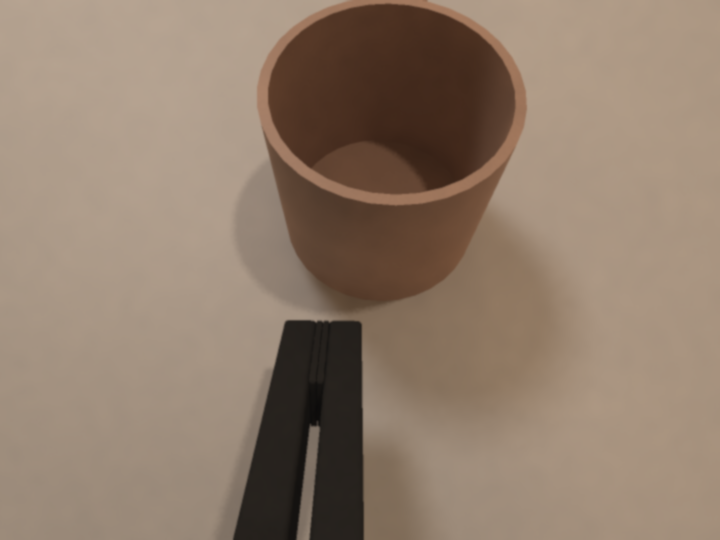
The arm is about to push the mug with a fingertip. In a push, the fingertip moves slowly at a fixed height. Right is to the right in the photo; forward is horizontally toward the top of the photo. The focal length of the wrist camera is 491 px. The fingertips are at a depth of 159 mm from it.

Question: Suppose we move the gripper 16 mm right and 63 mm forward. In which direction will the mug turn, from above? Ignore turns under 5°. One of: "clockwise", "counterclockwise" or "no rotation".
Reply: no rotation
